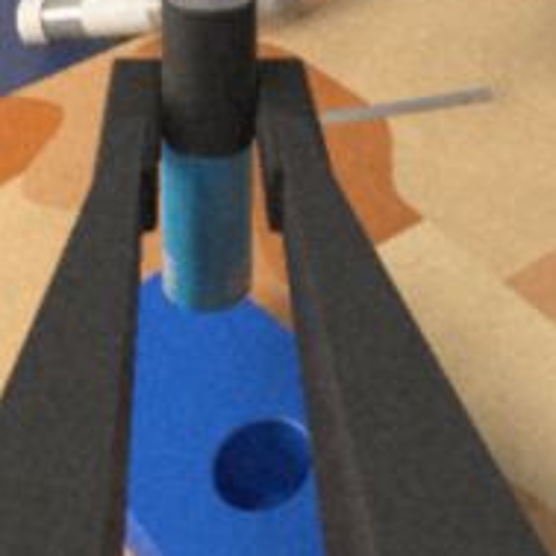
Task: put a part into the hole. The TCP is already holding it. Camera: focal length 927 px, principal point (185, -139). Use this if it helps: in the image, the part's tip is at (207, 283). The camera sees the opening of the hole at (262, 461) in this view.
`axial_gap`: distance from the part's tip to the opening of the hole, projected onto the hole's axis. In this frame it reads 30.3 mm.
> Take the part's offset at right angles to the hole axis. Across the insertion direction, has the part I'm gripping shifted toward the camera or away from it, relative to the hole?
It has shifted away from the camera.
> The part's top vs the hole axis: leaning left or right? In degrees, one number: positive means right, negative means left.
16.5
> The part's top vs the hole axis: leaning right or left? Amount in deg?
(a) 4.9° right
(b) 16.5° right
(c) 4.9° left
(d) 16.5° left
b
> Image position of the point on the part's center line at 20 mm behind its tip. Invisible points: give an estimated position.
(208, 172)
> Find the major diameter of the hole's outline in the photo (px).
104
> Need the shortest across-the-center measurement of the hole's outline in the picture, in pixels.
86
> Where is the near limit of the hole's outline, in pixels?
(277, 504)
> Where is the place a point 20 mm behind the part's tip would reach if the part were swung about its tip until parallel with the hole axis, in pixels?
(170, 177)
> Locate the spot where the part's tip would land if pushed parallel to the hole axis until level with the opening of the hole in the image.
(258, 431)
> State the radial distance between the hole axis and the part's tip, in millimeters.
5.8
